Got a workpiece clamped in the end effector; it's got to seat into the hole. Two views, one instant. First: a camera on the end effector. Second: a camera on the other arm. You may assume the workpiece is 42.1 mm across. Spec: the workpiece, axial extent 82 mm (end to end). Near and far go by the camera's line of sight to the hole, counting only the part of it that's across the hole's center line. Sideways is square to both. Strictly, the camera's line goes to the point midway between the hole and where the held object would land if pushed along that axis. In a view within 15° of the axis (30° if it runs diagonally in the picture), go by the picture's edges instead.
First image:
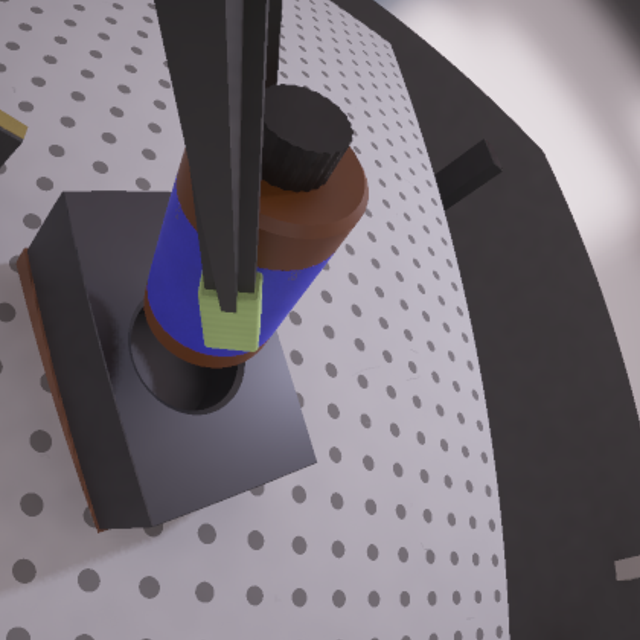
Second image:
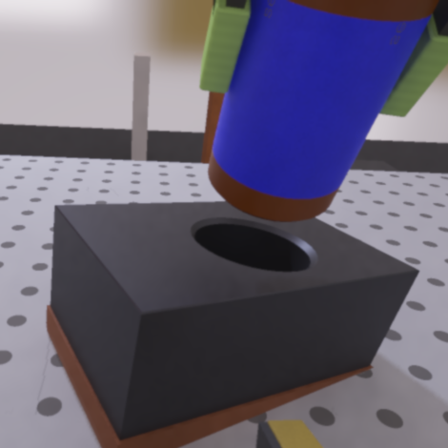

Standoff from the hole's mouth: 23.9 mm
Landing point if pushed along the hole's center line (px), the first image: (172, 333)
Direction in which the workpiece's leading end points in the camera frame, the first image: [-0.29, 0.34, 0.90]

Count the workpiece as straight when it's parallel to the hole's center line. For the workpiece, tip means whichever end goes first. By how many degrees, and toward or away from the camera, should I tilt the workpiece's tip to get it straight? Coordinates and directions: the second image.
19 degrees, toward the camera.

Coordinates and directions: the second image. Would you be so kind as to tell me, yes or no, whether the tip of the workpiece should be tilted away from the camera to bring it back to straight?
No
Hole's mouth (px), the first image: (190, 348)
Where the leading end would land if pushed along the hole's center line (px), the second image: (249, 248)
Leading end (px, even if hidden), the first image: (208, 309)

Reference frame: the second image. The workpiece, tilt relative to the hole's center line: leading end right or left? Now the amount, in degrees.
Left, 4 deg
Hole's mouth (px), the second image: (252, 241)

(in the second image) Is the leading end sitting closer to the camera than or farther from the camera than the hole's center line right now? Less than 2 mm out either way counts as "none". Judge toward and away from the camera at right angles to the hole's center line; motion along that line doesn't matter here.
Closer

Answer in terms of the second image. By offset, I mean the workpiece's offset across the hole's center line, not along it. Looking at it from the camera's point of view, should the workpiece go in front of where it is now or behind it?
behind
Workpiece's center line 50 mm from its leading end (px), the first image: (256, 211)
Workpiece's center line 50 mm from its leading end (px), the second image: (330, 18)
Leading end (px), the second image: (267, 185)
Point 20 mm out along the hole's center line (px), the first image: (221, 330)
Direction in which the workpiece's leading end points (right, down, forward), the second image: [-0.09, 0.65, 0.75]

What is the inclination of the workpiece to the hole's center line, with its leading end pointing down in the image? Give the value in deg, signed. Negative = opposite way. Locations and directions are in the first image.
16

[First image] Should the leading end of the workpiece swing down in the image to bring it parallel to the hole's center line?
No
